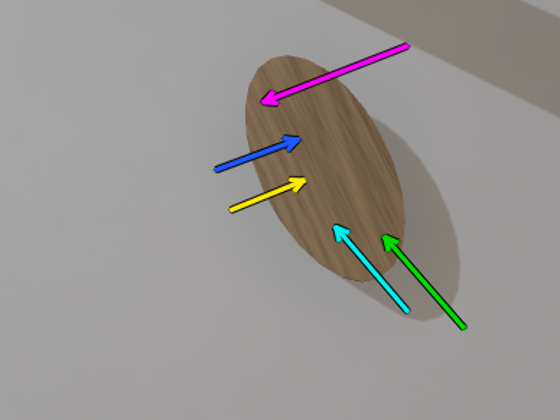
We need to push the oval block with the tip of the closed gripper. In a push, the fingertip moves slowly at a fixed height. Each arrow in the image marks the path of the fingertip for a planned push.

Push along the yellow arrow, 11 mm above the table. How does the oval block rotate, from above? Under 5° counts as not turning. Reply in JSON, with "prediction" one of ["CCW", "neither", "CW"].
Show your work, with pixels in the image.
The push goes from (231, 209) to (303, 180).
In the image, it goes mostly right.
The center of mass is at (325, 170).
The push's line passes through the center of mass.
Pushing right, through the center of mass, slides it with almost no turn.
Answer: {"prediction": "neither"}
